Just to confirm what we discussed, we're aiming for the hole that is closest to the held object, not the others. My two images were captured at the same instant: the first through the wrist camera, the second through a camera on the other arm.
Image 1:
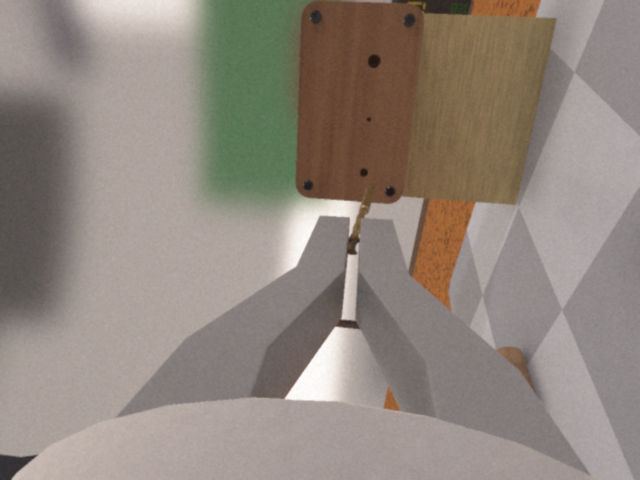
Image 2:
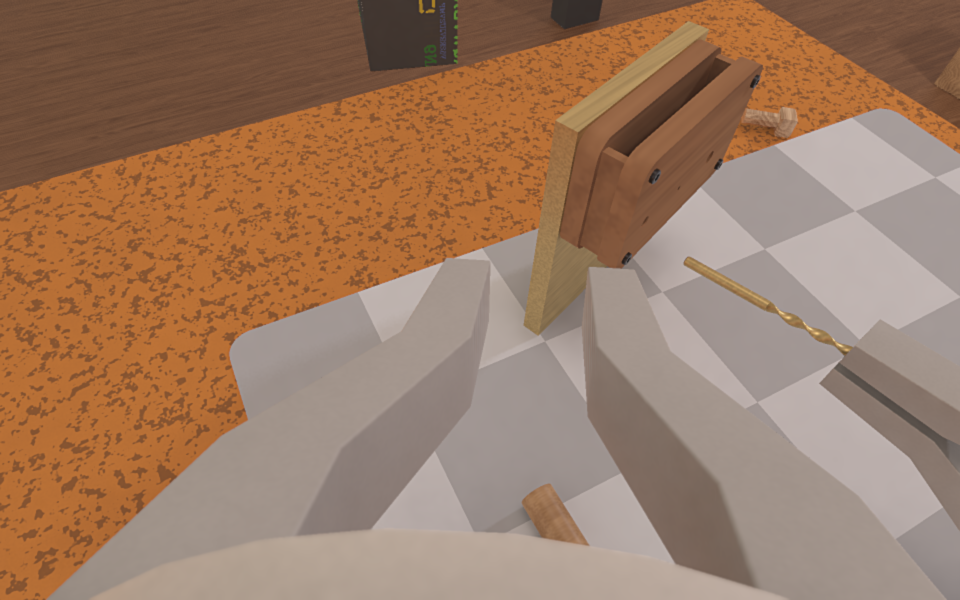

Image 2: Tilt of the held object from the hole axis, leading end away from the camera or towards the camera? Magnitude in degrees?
7° away
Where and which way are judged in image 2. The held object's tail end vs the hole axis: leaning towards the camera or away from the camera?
towards
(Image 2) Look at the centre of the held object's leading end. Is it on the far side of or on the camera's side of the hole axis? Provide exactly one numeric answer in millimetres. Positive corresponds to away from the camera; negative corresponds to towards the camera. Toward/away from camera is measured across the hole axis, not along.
0.0
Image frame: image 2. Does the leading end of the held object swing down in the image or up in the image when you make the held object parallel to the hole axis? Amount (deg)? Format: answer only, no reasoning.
1° up
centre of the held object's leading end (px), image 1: [371, 188]
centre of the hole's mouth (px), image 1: [364, 172]
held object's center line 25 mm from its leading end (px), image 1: [364, 208]
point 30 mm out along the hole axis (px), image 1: [364, 187]
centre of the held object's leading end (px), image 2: [685, 260]
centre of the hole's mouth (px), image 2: [645, 221]
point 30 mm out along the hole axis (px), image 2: [733, 271]
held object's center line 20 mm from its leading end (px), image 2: [746, 294]
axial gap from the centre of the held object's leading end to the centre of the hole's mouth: 16.9 mm
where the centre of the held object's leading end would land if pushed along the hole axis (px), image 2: [638, 232]
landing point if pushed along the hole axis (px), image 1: [370, 180]
